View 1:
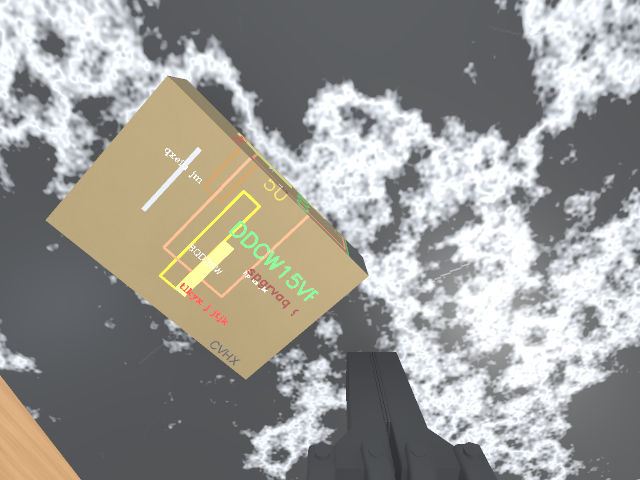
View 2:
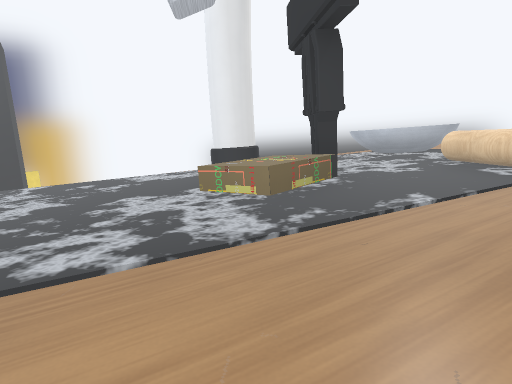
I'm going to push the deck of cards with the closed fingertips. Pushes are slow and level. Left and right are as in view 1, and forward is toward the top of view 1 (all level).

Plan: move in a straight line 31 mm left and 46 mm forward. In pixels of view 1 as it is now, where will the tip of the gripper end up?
(292, 267)

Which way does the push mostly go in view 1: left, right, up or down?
up

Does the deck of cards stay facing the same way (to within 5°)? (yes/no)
no

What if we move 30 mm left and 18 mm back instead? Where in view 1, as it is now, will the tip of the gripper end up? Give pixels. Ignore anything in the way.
(297, 404)

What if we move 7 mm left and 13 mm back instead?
(353, 395)

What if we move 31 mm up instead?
(383, 430)

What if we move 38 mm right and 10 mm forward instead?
(465, 347)
